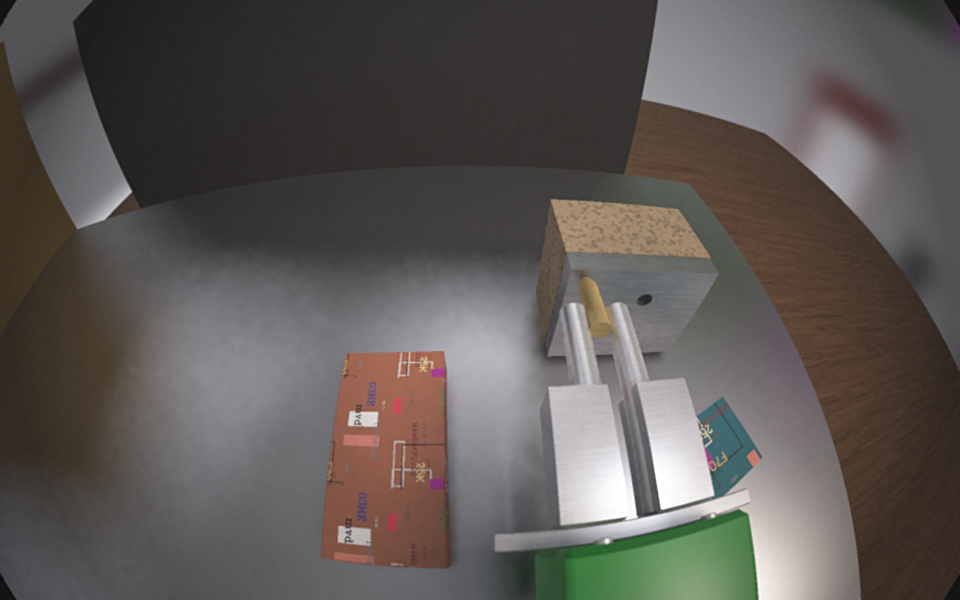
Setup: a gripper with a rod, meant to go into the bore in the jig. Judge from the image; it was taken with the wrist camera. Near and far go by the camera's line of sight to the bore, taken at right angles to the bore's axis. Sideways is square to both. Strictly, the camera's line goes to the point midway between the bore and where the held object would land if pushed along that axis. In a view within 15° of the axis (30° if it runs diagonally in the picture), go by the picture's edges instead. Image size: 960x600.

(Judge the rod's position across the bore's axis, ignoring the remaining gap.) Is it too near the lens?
Yes
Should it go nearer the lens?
No
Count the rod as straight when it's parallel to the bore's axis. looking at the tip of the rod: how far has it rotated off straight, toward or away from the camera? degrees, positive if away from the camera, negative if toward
+10°
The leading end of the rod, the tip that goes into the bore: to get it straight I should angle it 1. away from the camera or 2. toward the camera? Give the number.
2
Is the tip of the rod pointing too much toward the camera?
No
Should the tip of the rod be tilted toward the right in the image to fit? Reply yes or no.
yes
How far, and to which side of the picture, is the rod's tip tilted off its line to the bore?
3° to the left
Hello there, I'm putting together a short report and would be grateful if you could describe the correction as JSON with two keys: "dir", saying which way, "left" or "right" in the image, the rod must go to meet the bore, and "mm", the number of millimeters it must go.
{"dir": "right", "mm": 25.7}
